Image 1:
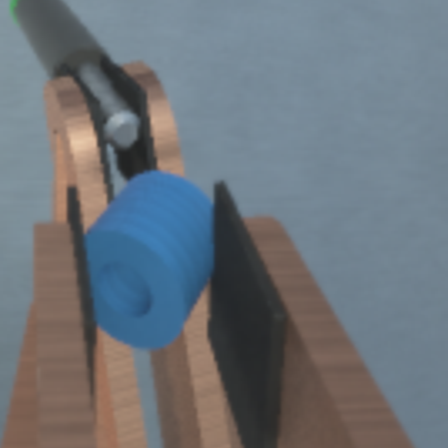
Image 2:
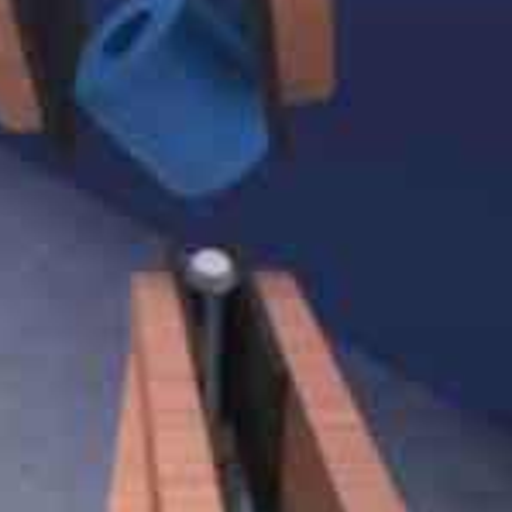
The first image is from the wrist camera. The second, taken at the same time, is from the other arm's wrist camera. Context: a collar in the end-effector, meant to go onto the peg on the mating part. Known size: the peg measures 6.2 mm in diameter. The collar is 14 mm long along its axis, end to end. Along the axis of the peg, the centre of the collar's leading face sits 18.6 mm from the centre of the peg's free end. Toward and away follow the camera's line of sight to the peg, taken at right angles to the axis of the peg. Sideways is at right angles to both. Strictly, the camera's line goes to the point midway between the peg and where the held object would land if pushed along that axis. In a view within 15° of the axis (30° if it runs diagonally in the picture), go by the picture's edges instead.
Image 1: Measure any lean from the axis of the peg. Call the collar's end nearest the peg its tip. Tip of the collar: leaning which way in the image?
Right

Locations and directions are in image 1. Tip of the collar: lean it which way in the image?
Left

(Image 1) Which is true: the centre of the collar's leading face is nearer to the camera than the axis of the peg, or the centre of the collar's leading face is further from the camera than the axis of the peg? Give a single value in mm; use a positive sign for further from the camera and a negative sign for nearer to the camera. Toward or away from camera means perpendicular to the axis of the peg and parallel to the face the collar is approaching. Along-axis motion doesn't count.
3.1
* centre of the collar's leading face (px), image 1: [171, 222]
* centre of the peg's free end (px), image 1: [125, 134]
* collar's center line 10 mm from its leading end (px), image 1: [140, 267]
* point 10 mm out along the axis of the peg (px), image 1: [147, 166]
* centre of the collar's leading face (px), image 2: [225, 135]
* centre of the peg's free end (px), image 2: [211, 262]
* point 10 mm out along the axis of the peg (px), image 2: [216, 186]
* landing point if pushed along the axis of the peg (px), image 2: [214, 286]
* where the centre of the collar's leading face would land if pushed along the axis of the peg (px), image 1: [126, 155]
